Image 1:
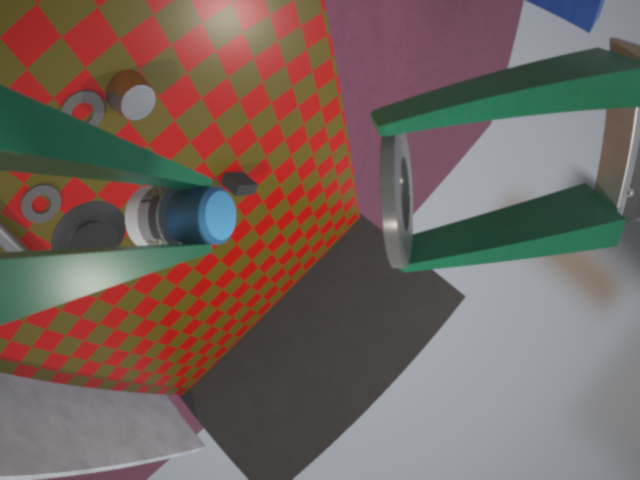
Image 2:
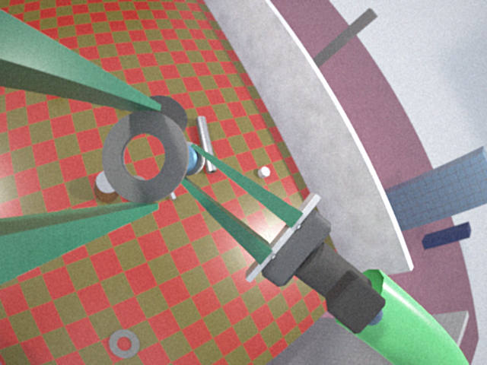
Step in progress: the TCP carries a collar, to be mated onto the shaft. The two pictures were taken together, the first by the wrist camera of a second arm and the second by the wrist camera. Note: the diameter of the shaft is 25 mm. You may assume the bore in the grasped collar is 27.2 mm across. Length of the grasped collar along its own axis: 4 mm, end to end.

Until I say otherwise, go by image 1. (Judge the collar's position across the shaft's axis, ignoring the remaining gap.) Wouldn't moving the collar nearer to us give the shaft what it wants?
Yes

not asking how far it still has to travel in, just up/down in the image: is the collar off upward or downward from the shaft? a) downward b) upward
b

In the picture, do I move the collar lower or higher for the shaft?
Move it lower in the picture.

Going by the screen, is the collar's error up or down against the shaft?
The error is up on the screen.

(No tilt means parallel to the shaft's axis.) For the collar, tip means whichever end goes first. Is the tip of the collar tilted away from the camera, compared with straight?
No

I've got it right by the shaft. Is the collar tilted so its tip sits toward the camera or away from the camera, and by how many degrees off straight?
Tip toward the camera, 3°

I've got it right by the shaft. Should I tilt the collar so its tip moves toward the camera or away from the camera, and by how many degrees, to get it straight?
Tip away from the camera, 3°
